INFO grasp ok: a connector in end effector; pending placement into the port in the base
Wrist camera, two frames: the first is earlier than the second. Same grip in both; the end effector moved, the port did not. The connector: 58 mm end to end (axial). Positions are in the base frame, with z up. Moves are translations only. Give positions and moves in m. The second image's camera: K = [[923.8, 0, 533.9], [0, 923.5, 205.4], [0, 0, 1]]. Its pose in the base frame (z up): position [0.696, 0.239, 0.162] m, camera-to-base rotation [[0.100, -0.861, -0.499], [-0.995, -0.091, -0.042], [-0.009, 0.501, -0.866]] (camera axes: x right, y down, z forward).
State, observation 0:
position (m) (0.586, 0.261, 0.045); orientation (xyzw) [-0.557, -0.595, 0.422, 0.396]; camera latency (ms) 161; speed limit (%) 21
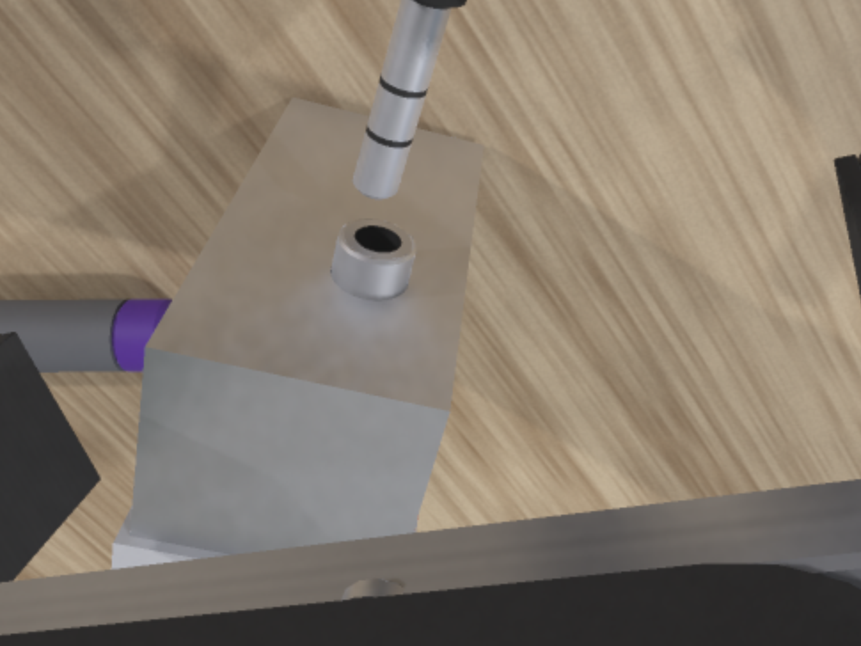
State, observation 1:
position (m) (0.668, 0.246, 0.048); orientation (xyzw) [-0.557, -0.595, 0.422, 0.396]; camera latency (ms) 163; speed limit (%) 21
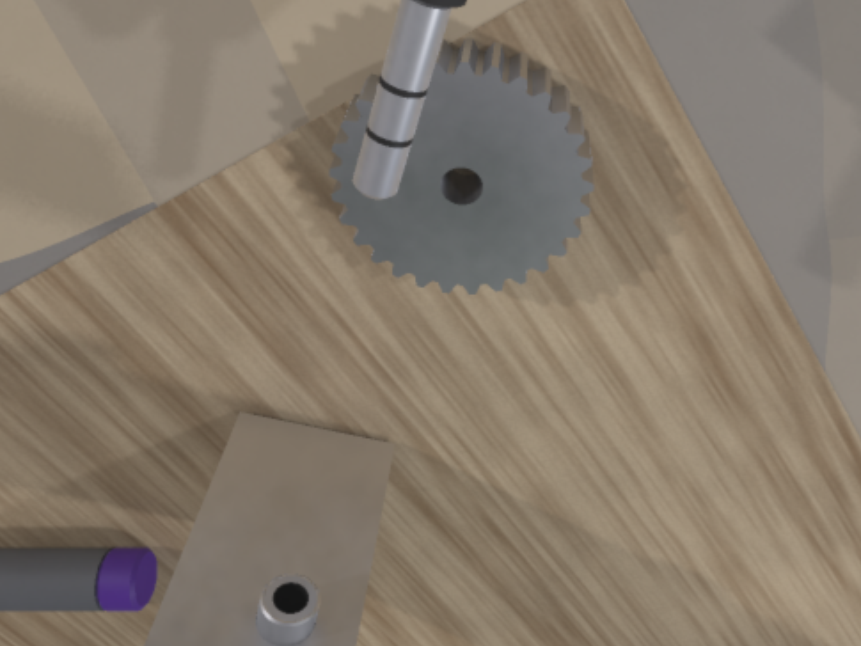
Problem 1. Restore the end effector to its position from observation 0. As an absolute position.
(0.586, 0.261, 0.045)
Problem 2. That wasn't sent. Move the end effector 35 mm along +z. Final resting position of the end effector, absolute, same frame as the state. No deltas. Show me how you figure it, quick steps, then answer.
Now at (0.668, 0.246, 0.048)
Move by (0.000, 0.000, 0.035)
x: 0.668 + 0.000 = 0.668
y: 0.246 + 0.000 = 0.246
z: 0.048 + 0.035 = 0.083
=> (0.668, 0.246, 0.083)
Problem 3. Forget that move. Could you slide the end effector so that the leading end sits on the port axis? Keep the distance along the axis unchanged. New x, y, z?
(0.668, 0.245, 0.050)
